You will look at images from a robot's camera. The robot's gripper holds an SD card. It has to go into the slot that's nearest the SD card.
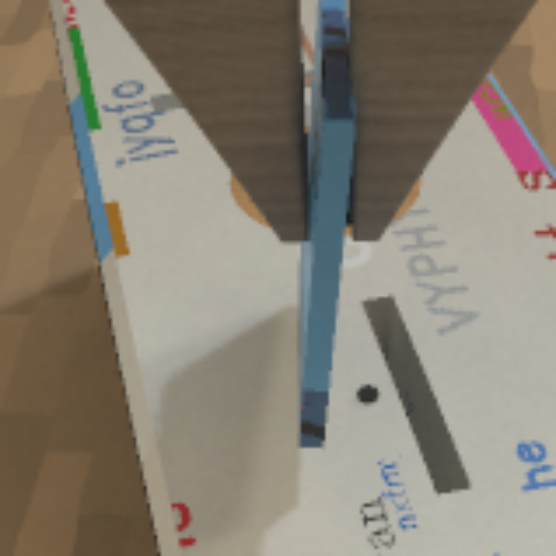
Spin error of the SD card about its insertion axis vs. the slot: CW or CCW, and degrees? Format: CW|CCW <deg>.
CW 13.7
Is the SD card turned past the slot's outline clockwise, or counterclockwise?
clockwise
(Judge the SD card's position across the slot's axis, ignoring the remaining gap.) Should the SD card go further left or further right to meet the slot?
right
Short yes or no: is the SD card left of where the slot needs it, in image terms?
Yes
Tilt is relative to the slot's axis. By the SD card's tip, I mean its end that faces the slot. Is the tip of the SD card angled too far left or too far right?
Too far left
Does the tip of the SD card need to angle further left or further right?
Further right
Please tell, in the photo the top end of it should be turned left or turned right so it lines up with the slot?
left
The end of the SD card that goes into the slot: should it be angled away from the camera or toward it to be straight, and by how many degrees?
Away from the camera, 6.2°
